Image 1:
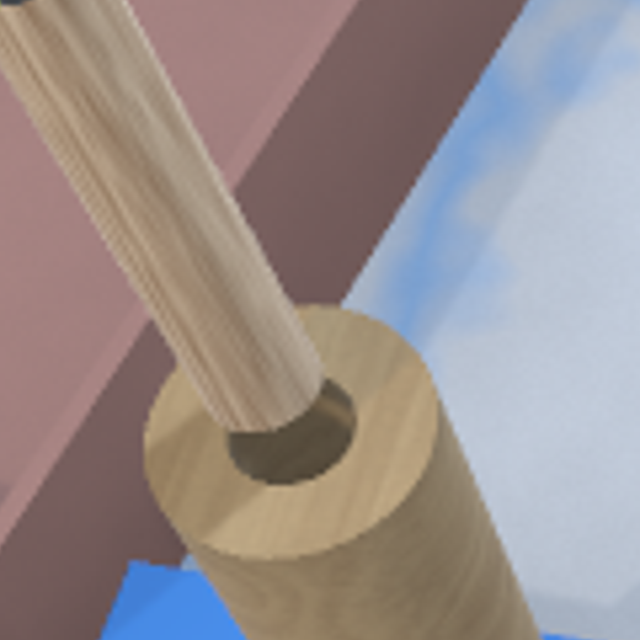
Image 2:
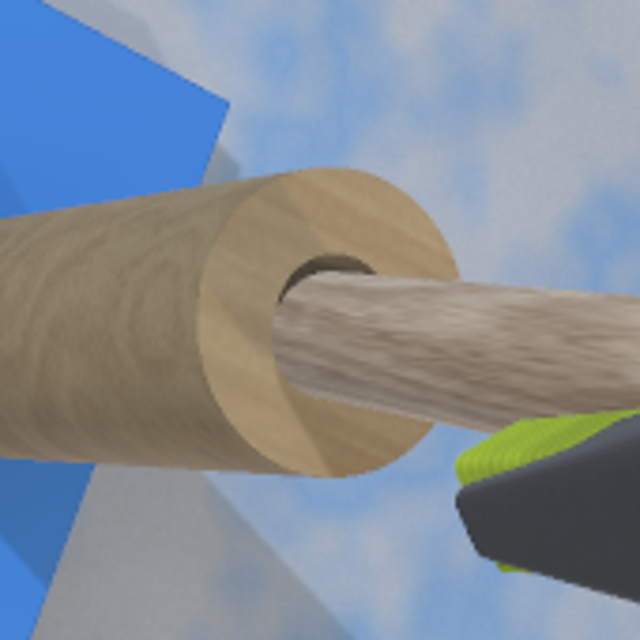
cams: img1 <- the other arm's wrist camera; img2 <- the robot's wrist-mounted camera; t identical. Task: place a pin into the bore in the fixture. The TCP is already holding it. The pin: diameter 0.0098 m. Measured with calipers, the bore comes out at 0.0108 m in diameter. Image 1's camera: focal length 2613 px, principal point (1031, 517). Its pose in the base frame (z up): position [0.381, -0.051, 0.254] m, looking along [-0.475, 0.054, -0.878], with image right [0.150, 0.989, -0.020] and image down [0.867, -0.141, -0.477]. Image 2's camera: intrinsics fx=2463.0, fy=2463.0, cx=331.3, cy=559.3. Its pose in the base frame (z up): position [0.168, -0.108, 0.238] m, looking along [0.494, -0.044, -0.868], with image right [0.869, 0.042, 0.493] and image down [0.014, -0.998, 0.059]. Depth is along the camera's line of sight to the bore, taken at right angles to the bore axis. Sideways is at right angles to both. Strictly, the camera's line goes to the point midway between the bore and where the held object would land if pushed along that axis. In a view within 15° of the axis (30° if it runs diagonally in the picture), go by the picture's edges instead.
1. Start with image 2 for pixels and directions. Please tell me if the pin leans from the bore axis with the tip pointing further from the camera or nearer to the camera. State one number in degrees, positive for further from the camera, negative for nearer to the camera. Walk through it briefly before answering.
If it were straight, the pin would be seen about 30° from end-on
It's seen about 21° from end-on
Its back end leans 30 - 21 = 9° nearer to the camera, so its tip points further from the camera
=> 9
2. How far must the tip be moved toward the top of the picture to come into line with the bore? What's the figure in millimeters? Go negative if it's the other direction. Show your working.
Tip at (330, 335), bore at (335, 323)
Gap along the axis ≈ 3.4 mm
Pushed straight in, it lands at (309, 336)
Its miss has a component of 12.2 px toward the bottom of the picture
Scale that way ≈ 12.86 px/mm
Offset = 12.2 / 12.86 = 0.9 mm
=> 0.9
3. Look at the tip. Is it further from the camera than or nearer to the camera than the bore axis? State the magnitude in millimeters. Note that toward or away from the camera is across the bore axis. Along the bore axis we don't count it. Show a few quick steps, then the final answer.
Image 2: tip at (330, 335), bore at (335, 323)
Image 1: tip at (265, 385), bore at (291, 428)
Let g be the gap along the axis, d the offset away from image 2's camera, and s the offset downward in image 2
s ≈ 1.0 mm
In image 2 it looks -0.4 mm out along the axis: 0.49 g + 0.87 d = -0.4
In image 1 it looks 4.1 mm out along the axis: 0.57 g - 0.79 d + 0.23 s = 4.1
Solving: g = 3.5 mm, d = -2.4 mm
=> nearer, 2.4 mm
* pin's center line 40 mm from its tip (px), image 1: (60, 29)
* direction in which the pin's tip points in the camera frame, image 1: [0.12, 0.58, 0.81]
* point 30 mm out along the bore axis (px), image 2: (554, 312)
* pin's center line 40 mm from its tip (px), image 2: (565, 369)
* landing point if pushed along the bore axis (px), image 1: (276, 406)
